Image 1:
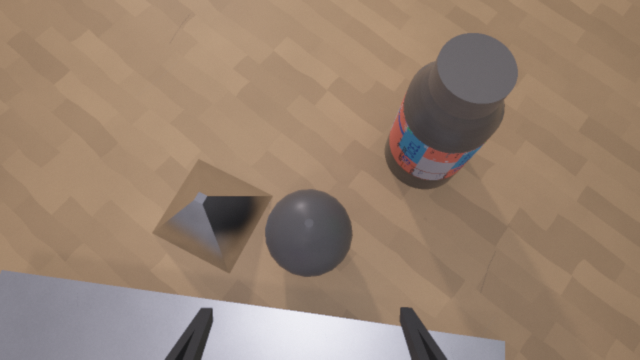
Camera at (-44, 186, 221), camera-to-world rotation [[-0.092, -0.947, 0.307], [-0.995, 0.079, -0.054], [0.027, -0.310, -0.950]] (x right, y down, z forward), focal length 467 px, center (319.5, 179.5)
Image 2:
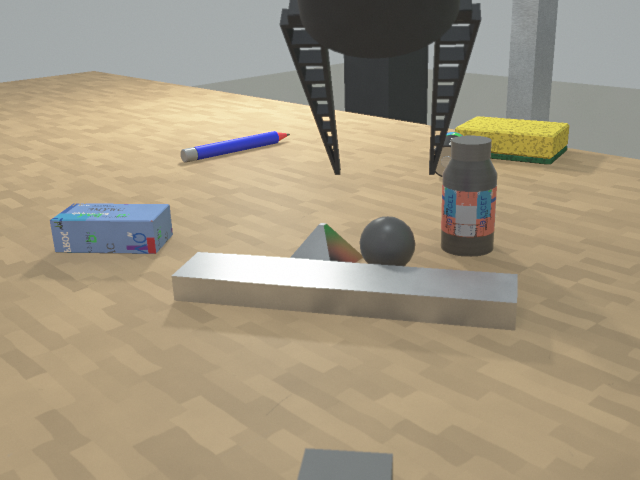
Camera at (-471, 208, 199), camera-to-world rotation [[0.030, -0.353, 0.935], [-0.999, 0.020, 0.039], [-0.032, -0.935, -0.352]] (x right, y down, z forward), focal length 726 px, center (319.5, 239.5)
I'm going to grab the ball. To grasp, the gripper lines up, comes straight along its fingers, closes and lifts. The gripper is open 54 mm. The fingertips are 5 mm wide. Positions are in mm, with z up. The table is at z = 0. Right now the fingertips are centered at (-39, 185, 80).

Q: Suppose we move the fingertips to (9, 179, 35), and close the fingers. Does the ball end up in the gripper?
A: No.

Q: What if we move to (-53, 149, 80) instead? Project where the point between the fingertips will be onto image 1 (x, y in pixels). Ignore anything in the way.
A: (439, 354)
